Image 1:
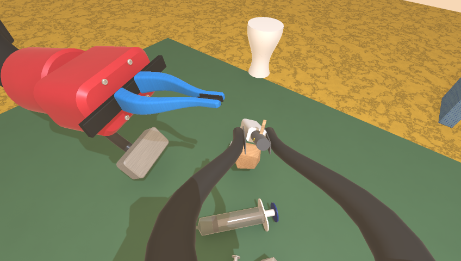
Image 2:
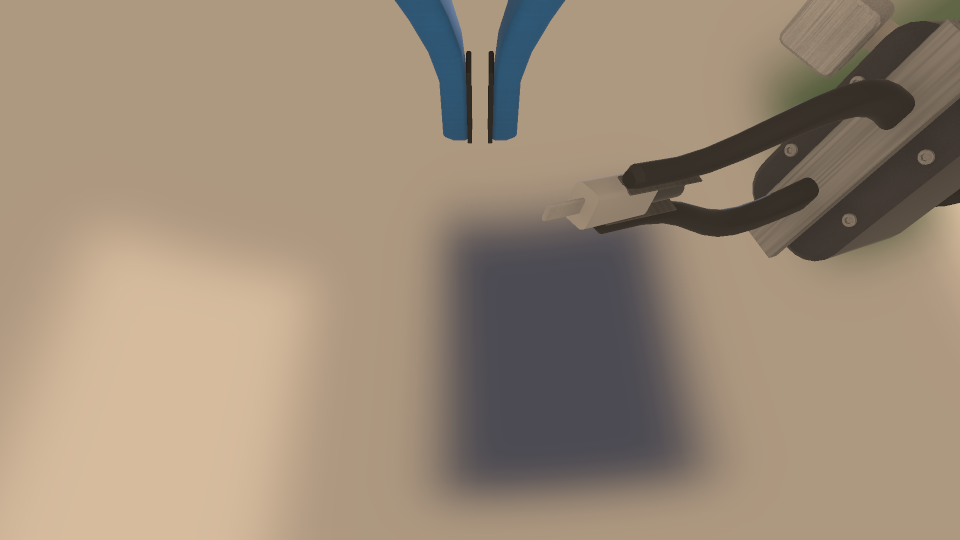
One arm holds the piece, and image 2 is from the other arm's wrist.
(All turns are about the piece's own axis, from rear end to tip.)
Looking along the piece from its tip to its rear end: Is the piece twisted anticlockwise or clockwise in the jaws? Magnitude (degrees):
anticlockwise, 13°
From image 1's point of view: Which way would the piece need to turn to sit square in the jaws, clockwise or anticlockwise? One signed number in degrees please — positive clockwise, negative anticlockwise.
-13
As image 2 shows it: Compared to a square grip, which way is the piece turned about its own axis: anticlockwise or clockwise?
anticlockwise
